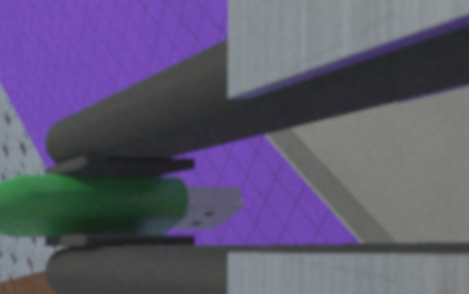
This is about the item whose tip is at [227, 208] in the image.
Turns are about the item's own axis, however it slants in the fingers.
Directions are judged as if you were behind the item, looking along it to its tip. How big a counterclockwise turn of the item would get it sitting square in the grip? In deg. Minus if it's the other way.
-19.2
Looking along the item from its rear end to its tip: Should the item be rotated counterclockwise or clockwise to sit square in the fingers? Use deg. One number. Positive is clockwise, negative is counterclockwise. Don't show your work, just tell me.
19.2
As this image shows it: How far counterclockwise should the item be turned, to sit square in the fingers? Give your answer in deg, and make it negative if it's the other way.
-19.2
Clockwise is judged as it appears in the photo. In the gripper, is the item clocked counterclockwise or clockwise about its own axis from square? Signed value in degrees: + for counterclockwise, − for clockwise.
19.2
